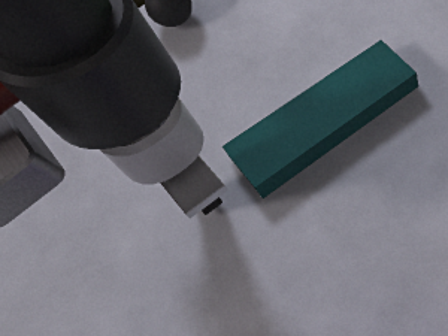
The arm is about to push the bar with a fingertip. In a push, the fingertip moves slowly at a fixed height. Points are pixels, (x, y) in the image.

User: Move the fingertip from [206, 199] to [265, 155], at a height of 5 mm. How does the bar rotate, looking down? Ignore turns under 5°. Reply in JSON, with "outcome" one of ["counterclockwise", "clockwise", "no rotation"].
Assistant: {"outcome": "no rotation"}
